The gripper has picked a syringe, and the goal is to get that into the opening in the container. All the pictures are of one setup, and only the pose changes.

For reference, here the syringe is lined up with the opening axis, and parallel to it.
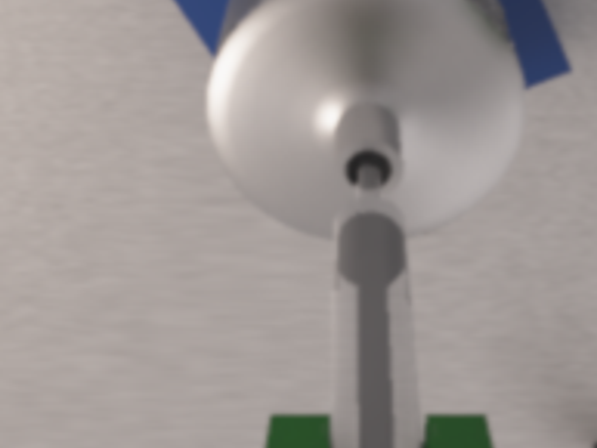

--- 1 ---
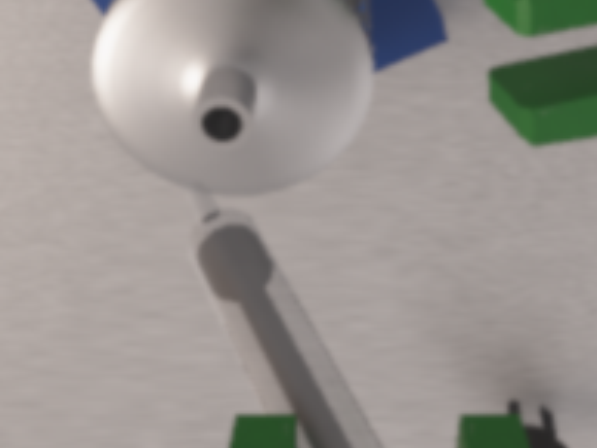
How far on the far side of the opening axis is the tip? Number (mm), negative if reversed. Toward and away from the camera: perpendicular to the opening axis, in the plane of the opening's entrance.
-4.4
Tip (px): (196, 190)
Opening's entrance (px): (221, 124)
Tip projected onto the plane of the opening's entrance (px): (215, 102)

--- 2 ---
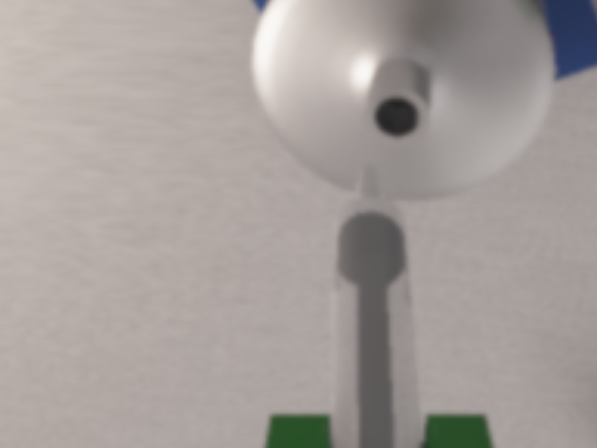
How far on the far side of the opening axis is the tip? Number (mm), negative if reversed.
3.5
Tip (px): (368, 173)
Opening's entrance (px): (396, 117)
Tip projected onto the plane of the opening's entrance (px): (375, 131)

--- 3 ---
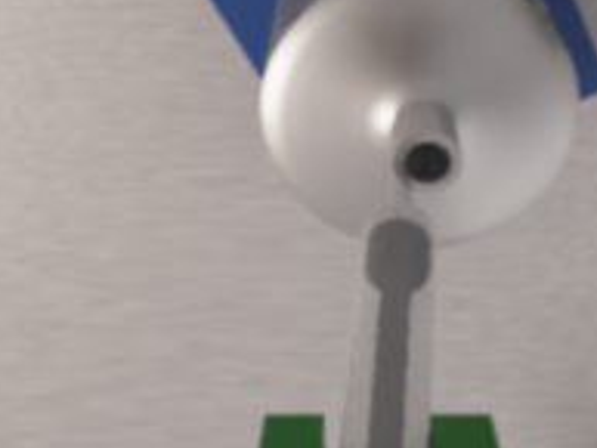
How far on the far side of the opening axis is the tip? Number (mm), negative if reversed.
2.6
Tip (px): (402, 182)
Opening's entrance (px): (428, 163)
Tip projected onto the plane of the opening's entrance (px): (402, 179)

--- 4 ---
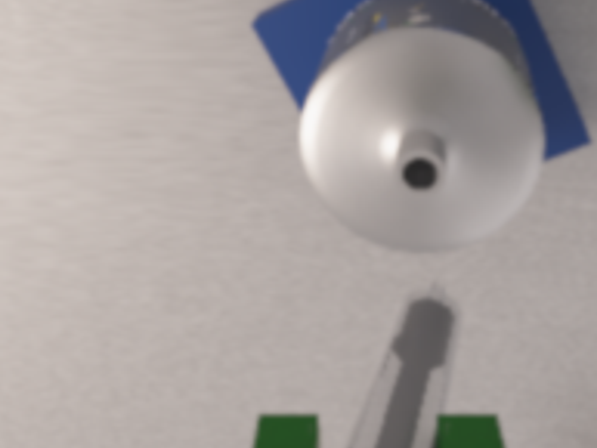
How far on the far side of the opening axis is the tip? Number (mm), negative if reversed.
0.5
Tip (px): (436, 291)
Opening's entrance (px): (420, 174)
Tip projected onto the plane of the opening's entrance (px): (438, 177)
